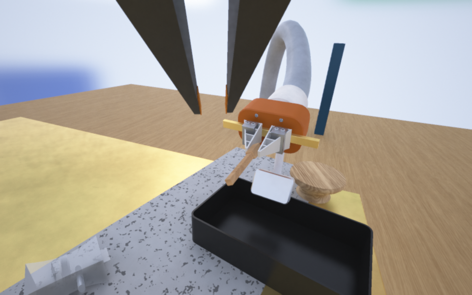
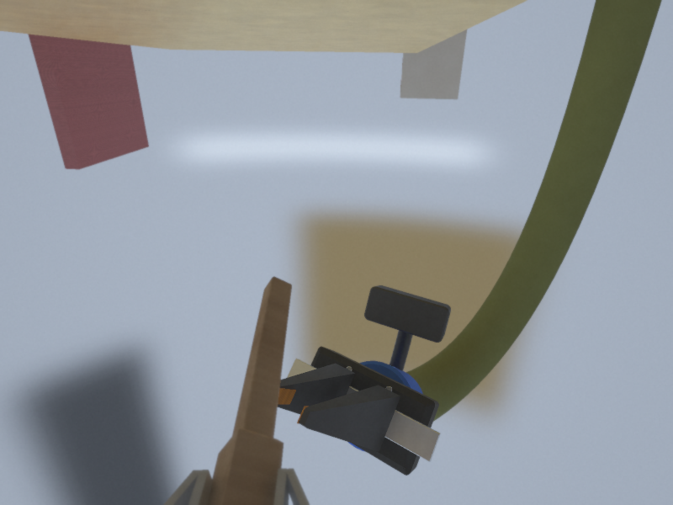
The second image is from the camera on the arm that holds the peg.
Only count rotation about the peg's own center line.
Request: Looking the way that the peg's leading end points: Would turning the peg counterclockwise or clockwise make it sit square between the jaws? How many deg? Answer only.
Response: counterclockwise, 31°
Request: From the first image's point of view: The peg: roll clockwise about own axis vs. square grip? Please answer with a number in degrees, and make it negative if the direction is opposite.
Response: -31
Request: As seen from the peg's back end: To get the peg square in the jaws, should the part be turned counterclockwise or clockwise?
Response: counterclockwise
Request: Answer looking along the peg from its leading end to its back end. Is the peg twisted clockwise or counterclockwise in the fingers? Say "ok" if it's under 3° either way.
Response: counterclockwise
